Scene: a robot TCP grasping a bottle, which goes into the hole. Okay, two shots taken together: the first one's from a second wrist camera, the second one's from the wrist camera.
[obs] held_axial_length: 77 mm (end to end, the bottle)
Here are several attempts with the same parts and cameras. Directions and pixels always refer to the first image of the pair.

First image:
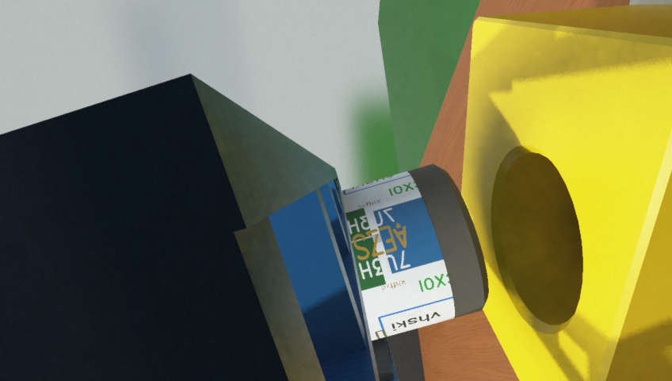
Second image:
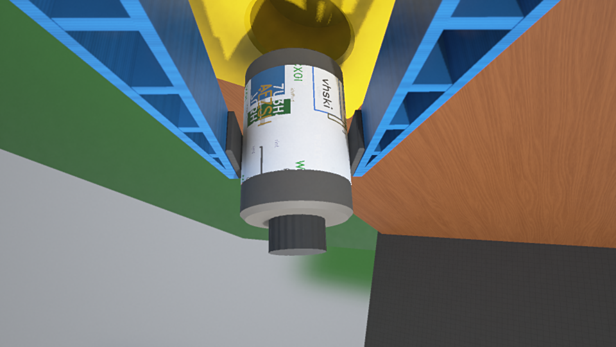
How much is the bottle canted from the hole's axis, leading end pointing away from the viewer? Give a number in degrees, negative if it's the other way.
-4.9

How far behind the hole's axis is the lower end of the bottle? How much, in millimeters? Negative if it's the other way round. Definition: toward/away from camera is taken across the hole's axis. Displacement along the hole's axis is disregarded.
+9.1

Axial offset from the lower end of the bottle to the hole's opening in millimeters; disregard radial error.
14.9 mm

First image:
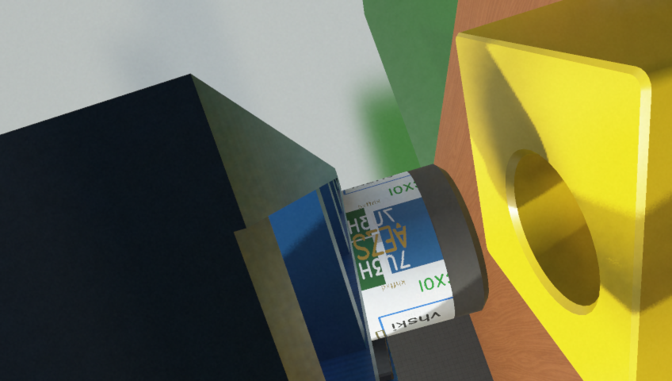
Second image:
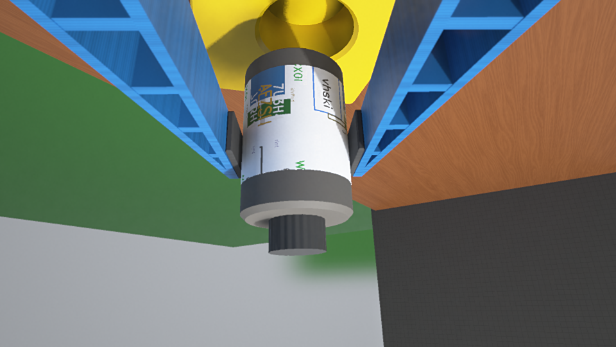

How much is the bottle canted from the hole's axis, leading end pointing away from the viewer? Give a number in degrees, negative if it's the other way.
0.0

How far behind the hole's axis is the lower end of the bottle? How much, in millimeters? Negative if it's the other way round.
-2.9

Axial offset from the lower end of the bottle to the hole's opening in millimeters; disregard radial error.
23.8 mm

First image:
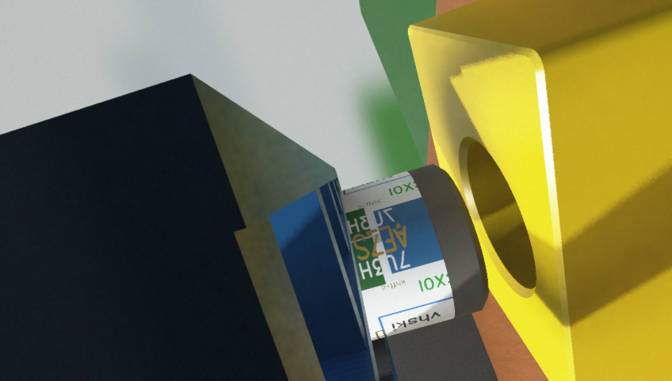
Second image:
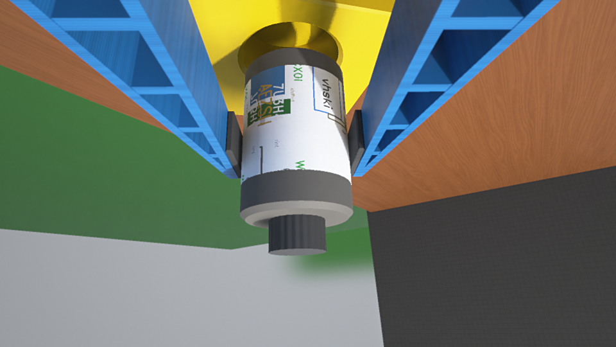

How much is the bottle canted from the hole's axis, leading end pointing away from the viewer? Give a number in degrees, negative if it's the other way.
+1.0

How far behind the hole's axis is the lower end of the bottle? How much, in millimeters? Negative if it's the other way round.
-2.2

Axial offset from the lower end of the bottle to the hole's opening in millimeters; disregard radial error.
10.9 mm
